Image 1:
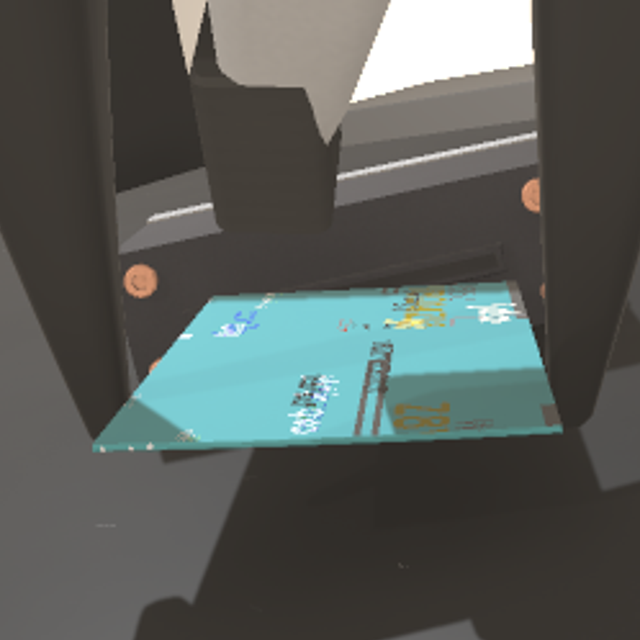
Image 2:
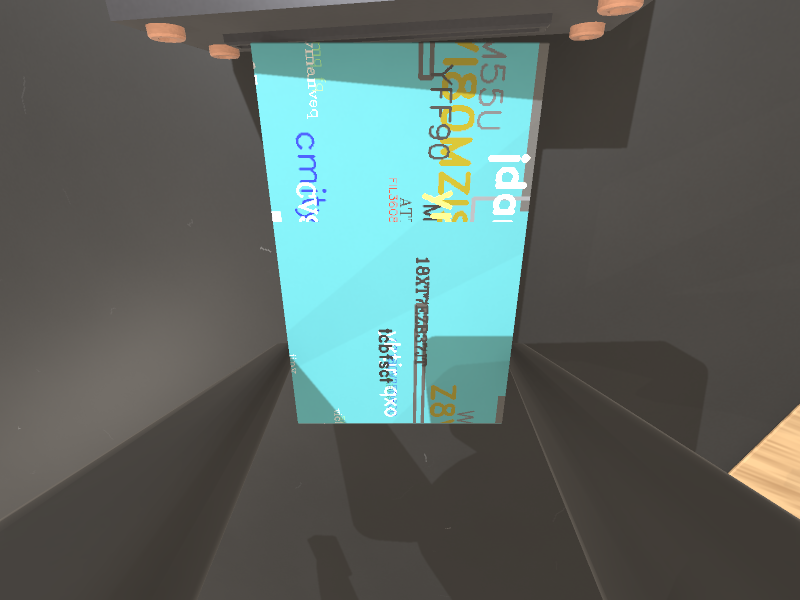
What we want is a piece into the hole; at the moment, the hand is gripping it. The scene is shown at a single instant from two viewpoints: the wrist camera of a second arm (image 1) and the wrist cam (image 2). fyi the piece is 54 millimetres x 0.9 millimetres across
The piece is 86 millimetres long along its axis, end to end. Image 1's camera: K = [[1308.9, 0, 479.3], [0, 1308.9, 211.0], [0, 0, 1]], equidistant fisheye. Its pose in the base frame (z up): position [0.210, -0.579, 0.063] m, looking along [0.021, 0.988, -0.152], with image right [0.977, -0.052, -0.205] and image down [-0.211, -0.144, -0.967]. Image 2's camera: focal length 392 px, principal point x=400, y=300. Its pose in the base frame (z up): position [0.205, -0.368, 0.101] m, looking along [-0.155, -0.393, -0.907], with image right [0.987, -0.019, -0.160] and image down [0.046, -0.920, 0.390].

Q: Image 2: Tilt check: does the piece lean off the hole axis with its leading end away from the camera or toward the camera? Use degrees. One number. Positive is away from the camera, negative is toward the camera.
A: 0

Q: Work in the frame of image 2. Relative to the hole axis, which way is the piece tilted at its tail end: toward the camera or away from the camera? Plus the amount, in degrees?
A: 0 degrees

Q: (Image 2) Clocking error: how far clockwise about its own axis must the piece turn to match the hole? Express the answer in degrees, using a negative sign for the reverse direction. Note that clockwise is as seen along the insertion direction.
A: -9

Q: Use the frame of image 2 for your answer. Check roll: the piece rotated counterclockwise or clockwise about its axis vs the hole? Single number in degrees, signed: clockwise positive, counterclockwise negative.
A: 9

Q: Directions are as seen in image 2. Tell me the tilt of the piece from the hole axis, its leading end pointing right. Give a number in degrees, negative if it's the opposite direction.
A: 1

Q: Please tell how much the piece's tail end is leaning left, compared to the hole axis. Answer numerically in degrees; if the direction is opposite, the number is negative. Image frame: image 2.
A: 1

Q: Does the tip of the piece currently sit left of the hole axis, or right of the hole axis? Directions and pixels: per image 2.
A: right

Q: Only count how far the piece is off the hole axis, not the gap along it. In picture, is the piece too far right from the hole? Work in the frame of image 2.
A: Yes

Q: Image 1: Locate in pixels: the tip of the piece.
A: x=363, y=291

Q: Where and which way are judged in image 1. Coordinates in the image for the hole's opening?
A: x=344, y=292

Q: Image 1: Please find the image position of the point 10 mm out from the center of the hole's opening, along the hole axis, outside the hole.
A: x=341, y=305

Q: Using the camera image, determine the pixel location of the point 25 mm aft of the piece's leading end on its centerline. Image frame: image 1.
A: x=355, y=322

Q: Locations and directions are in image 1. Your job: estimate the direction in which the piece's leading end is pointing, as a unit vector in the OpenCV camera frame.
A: [-0.03, -0.14, 0.99]

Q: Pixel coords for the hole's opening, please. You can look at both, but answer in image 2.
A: x=380, y=39

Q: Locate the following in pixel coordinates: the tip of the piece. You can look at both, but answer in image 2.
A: x=400, y=42

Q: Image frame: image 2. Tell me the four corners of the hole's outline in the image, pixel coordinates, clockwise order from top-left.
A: x=234, y=46, x=541, y=27, x=539, y=31, x=242, y=48

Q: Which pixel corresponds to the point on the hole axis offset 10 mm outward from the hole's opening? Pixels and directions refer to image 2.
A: x=382, y=100

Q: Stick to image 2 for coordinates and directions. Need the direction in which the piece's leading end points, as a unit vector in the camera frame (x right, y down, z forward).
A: [0.00, -0.92, -0.39]

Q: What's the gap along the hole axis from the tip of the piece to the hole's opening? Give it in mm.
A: 0.7 mm

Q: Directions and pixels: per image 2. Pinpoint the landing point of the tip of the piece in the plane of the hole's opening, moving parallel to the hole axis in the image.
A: x=399, y=38

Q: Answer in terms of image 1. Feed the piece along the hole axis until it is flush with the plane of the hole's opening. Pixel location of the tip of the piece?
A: x=364, y=290

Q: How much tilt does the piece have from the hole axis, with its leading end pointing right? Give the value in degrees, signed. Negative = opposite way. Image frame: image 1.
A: 1
